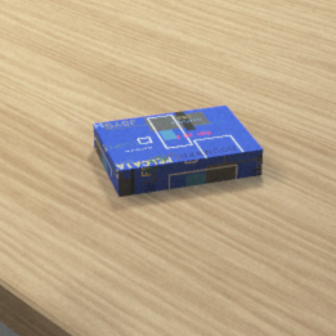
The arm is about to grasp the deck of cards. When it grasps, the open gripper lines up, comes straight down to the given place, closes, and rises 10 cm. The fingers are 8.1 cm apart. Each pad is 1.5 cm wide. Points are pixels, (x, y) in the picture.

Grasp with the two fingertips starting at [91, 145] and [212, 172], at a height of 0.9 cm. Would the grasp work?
No
